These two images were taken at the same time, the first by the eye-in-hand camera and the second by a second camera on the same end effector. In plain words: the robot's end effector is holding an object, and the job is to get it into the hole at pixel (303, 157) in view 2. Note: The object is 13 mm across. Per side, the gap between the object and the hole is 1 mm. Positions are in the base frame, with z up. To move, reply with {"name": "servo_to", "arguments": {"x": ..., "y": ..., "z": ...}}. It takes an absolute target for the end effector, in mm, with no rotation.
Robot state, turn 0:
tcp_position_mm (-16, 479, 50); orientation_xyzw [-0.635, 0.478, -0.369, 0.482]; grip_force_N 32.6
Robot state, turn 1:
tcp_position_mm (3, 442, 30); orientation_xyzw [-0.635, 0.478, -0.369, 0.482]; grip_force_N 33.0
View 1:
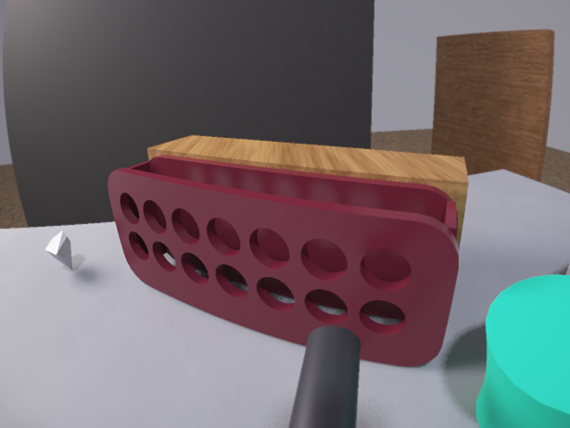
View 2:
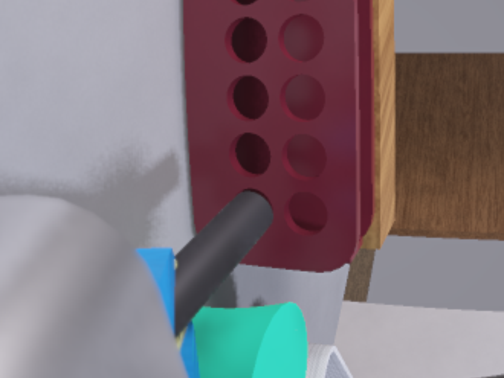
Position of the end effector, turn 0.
(-16, 479, 50)
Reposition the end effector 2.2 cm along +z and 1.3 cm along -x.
{"name": "servo_to", "arguments": {"x": -10, "y": 442, "z": 52}}
